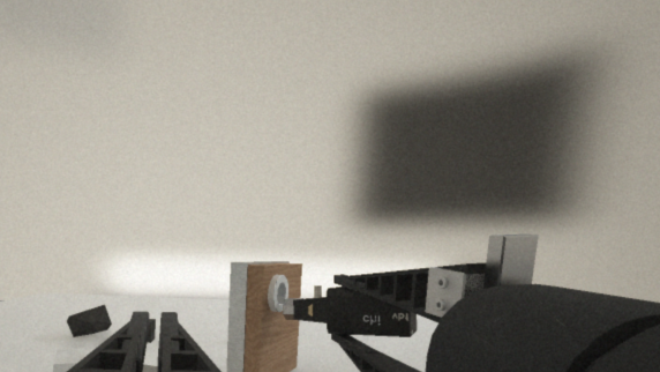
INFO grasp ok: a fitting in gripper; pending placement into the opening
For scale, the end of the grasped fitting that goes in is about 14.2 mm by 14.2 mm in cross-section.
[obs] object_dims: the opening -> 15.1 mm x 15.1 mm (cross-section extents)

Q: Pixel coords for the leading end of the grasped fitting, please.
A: (286, 308)
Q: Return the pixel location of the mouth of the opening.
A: (281, 293)
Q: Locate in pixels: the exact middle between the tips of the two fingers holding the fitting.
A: (337, 307)
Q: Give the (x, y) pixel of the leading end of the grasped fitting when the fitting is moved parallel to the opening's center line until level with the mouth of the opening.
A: (278, 308)
